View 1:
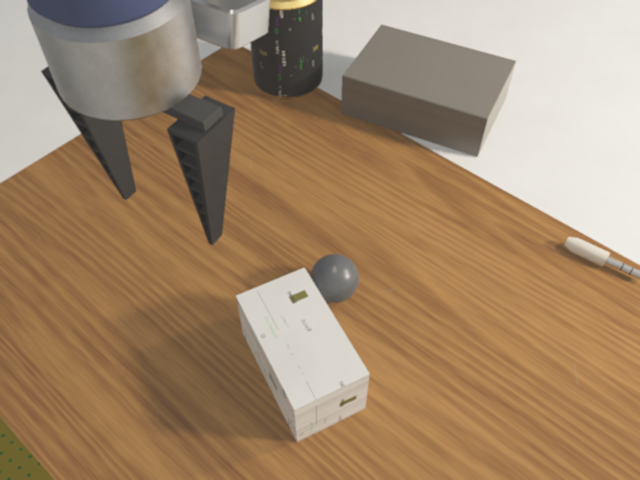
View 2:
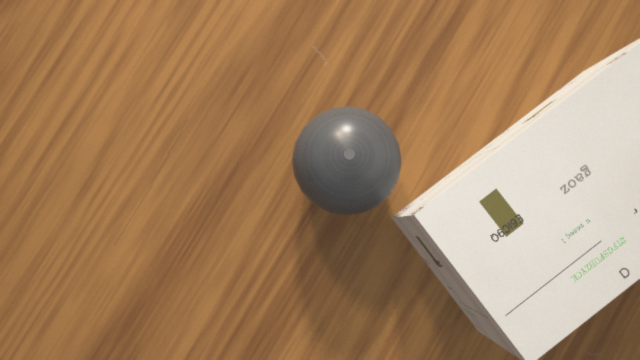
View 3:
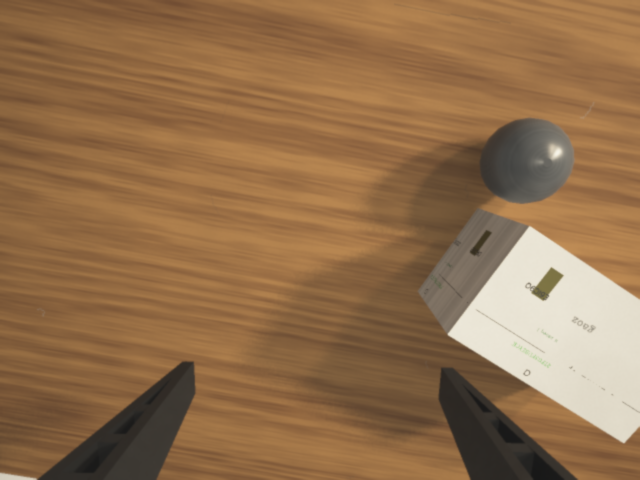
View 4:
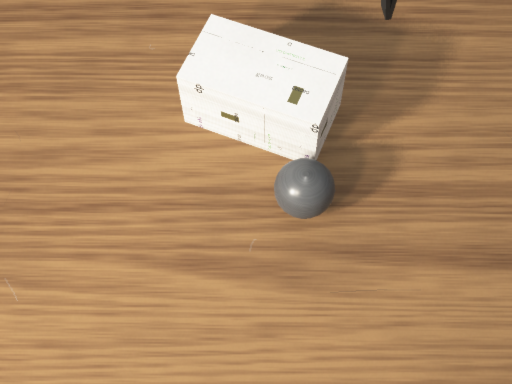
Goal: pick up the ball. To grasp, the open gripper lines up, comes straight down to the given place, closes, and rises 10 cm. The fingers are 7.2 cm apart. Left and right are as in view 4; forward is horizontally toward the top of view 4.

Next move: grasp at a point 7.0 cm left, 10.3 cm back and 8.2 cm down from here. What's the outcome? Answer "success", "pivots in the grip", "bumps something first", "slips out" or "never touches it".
never touches it
